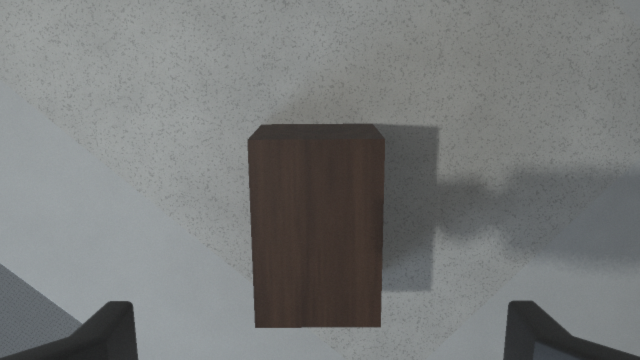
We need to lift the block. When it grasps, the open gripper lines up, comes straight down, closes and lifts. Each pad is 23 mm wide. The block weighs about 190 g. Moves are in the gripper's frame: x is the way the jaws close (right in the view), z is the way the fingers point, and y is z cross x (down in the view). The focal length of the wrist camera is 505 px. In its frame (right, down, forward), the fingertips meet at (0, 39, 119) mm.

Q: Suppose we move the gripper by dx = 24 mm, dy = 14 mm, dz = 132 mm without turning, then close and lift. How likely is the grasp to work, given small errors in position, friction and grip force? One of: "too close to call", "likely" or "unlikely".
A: unlikely

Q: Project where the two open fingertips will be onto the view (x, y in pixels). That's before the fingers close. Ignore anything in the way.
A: (281, 225) and (456, 224)

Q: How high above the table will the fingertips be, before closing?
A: 38 mm

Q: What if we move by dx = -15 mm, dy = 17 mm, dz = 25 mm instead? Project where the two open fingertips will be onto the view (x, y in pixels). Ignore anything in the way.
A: (121, 349) and (419, 348)

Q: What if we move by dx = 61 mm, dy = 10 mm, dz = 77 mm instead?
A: (364, 257) and (587, 257)
